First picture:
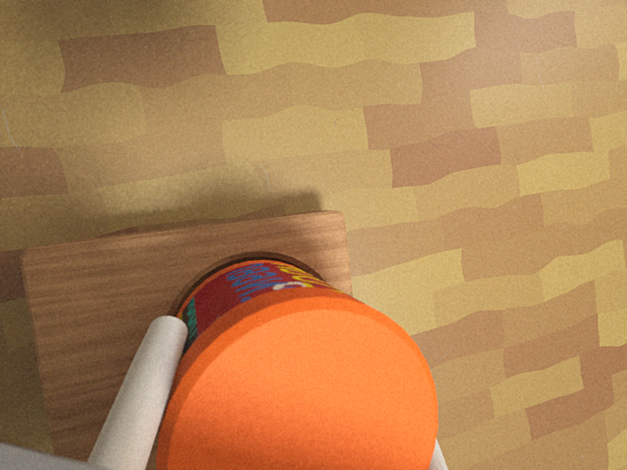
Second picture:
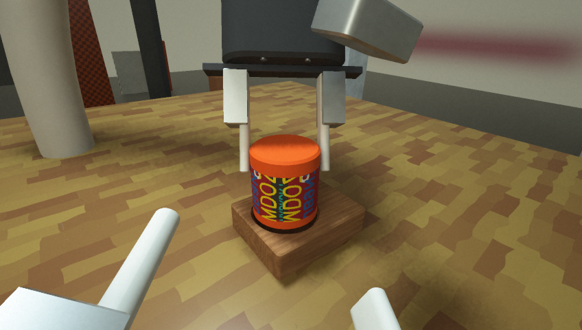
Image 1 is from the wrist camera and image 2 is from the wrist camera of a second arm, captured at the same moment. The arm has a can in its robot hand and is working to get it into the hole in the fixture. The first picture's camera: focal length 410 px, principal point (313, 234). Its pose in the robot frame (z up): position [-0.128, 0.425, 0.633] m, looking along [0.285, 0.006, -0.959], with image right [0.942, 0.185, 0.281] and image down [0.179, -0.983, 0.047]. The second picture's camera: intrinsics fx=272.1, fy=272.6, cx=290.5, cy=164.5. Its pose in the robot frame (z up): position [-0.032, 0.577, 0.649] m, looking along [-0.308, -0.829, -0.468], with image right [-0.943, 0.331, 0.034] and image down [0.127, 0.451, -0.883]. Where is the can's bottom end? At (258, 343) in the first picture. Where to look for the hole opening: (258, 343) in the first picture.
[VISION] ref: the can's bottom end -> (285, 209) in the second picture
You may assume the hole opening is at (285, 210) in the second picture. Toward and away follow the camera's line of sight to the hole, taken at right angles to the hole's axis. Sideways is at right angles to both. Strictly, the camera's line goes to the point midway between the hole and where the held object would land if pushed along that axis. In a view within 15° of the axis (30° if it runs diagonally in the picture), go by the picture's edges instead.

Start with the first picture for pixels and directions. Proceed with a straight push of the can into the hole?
Yes. It's lined up and straight, so push it straight in.
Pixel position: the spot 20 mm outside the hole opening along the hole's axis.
(268, 363)
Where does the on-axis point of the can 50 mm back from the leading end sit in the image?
(297, 413)
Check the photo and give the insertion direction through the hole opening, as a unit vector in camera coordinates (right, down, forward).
[-0.28, -0.05, 0.96]
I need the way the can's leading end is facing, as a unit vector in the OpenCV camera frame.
[-0.30, -0.06, 0.95]
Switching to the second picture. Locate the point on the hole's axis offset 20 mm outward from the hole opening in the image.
(285, 192)
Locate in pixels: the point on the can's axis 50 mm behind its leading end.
(285, 161)
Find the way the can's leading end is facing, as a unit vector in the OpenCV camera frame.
[-0.01, 0.89, 0.46]
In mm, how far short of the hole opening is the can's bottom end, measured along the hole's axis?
1 mm
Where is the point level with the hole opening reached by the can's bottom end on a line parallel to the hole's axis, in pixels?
(285, 210)
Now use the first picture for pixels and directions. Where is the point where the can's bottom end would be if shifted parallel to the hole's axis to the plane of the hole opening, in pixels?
(258, 343)
